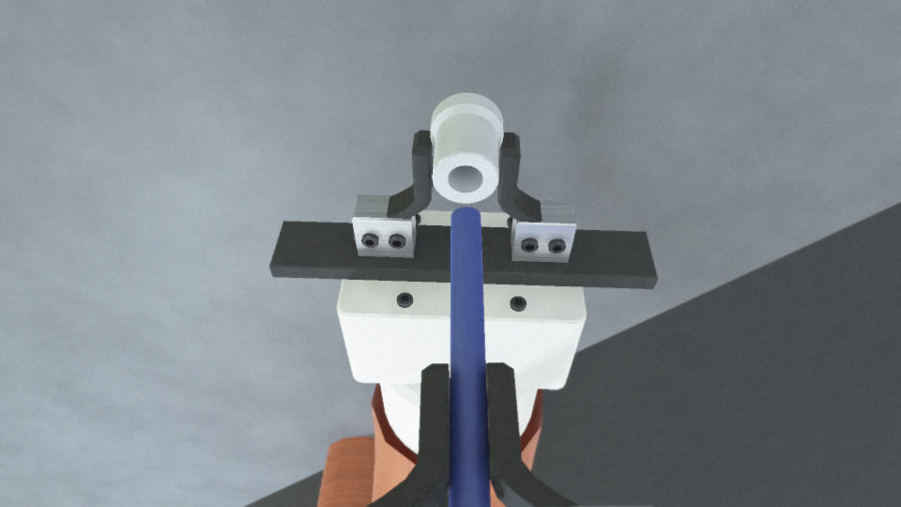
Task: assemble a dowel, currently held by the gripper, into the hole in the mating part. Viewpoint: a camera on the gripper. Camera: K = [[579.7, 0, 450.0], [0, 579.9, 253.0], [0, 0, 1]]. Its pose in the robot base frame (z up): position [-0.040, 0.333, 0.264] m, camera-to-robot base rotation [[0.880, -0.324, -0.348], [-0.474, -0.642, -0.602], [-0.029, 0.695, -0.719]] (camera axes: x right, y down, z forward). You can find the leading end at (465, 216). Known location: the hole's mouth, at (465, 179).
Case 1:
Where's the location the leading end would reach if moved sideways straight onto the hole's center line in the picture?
(464, 220)
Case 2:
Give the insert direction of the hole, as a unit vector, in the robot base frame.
[0.03, 0.04, -1.00]
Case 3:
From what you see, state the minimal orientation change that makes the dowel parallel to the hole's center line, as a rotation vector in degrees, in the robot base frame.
[-7, 2, 0]
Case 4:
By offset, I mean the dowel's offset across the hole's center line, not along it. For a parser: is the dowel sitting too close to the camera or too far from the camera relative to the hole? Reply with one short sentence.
It is too close to the camera.
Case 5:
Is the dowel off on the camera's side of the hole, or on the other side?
the camera's side
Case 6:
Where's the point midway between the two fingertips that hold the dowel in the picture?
(467, 372)
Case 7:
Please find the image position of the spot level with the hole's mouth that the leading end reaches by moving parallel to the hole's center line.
(466, 175)
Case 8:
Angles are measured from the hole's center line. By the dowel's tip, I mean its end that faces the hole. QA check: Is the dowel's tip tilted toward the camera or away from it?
The tip is tilted 7° toward the camera.
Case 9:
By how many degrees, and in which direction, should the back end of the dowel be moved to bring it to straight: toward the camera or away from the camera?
7°, toward the camera
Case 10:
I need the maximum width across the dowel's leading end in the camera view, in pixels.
30 px
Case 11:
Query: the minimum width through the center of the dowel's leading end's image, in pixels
19 px
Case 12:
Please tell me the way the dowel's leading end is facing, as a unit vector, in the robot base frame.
[0.06, 0.16, -0.99]
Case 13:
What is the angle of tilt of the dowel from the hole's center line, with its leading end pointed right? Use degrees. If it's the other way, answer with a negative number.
-2
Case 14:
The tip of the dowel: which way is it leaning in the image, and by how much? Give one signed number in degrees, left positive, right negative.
2°
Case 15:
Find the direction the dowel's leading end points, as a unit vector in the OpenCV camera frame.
[0.00, -0.81, 0.59]
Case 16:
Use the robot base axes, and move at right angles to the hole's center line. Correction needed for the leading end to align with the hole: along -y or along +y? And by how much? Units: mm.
-y, 1.0 mm
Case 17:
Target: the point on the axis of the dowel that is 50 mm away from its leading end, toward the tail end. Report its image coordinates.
(469, 449)
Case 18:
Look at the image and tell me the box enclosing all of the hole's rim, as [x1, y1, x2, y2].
[447, 165, 483, 192]
